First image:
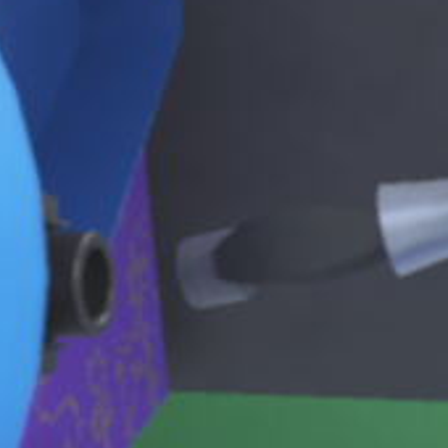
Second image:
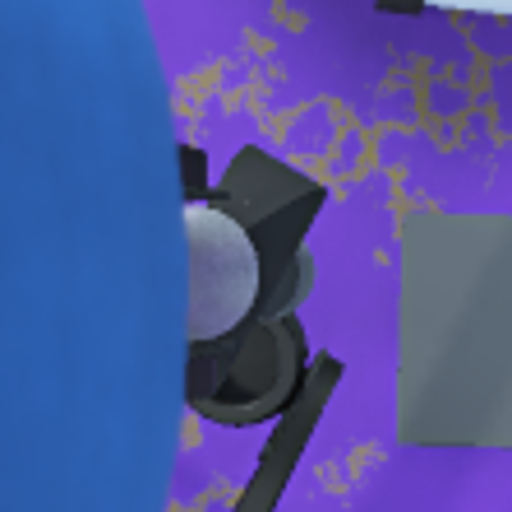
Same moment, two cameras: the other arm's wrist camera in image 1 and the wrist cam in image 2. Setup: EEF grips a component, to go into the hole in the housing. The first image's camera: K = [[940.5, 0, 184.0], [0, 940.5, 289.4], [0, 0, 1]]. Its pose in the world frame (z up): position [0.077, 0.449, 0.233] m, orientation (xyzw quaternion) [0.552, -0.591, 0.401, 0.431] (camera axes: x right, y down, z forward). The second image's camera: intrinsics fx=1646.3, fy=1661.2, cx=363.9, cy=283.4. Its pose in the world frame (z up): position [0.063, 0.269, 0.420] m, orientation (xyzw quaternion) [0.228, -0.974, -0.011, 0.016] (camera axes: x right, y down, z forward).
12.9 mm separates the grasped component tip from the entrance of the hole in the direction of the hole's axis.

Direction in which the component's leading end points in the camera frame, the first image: [-0.90, 0.19, 0.39]
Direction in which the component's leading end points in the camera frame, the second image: [0.19, -0.01, 0.98]
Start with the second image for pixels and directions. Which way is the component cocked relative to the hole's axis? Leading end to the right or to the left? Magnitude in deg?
Right, 13°
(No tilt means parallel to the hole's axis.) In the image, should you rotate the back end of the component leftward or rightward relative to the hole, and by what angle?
Rightward, 13°
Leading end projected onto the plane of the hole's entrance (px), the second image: (274, 270)
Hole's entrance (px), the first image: (97, 284)
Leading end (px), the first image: (190, 274)
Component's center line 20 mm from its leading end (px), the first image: (288, 252)
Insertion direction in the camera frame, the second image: [-0.03, -0.02, 1.00]
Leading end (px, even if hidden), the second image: (271, 271)
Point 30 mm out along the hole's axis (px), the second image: (224, 378)
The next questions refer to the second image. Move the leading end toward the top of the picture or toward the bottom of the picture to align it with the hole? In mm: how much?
Down, 14.1 mm
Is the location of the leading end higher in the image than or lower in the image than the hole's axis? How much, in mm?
Higher, 14.1 mm
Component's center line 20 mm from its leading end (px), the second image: (235, 272)
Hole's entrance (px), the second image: (235, 362)
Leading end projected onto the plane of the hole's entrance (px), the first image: (127, 274)
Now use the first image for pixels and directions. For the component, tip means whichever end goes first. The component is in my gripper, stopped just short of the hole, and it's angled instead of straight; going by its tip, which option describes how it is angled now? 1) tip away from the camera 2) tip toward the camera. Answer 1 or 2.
1
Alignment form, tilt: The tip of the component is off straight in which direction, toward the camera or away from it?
The tip is off straight by 6° away from the camera.
